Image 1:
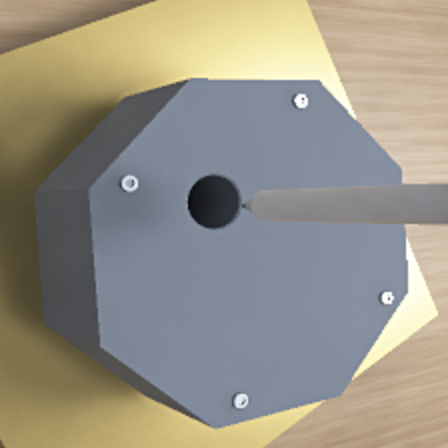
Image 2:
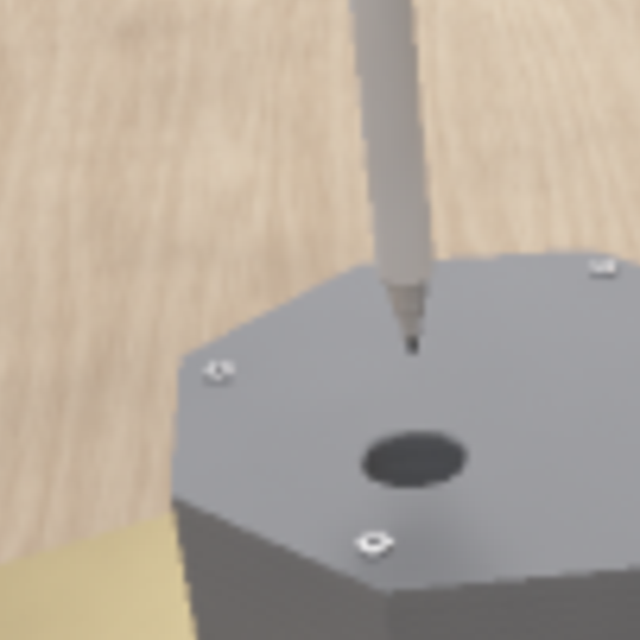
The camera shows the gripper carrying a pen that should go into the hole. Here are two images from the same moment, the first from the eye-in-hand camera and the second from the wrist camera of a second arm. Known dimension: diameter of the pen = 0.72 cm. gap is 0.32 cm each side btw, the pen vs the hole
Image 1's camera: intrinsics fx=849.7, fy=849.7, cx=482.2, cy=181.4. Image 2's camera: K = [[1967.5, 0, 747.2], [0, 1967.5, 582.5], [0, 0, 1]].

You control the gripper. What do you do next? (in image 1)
It's lined up and straight, so push it straight in.
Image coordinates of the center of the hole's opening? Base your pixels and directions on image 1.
[214, 201]
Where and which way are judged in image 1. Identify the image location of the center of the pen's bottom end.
[243, 205]
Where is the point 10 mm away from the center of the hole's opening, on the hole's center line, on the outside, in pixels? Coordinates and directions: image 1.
[231, 201]
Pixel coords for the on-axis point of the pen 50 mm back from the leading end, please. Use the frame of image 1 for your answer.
[357, 204]
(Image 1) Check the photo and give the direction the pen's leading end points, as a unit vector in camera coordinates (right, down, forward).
[-0.66, 0.03, 0.75]
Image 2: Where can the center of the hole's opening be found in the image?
[414, 458]
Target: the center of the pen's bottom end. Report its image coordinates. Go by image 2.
[413, 354]
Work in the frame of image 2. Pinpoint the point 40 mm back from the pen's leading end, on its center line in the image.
[385, 50]
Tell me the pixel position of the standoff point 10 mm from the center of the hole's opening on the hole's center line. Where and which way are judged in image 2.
[408, 392]
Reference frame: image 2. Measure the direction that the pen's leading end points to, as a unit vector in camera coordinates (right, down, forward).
[-0.02, 0.82, 0.58]
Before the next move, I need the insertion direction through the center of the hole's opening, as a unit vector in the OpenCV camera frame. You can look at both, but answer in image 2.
[-0.02, 0.81, 0.58]
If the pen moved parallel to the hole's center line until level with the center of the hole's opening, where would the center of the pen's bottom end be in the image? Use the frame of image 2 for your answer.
[421, 455]
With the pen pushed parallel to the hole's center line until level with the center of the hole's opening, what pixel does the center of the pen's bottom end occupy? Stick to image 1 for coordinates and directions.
[216, 205]
